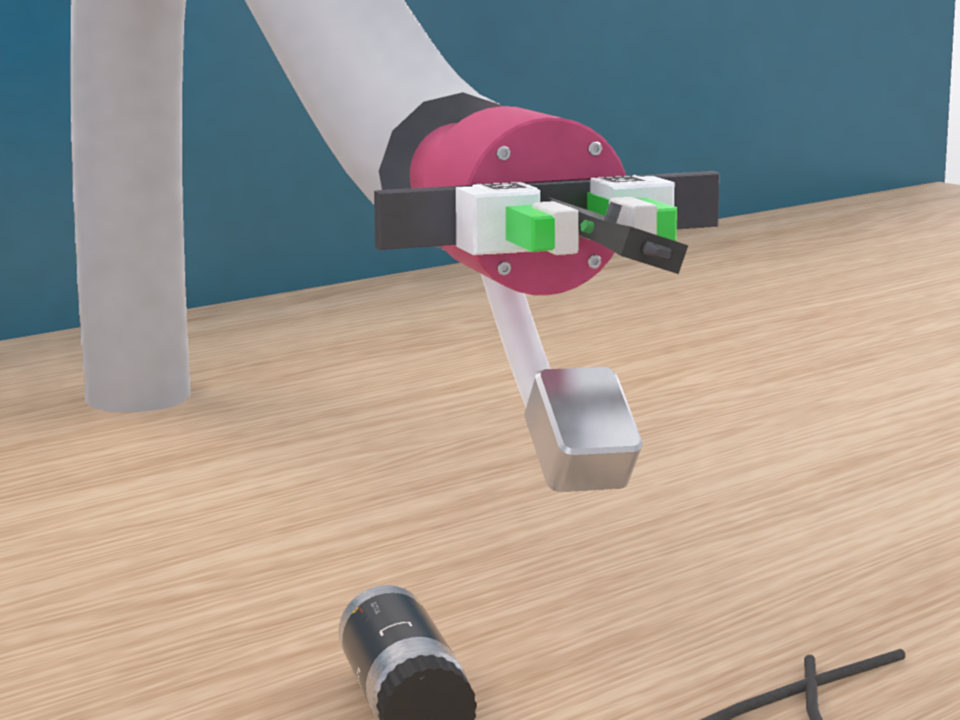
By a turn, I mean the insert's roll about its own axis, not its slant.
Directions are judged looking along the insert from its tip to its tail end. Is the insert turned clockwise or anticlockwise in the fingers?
clockwise
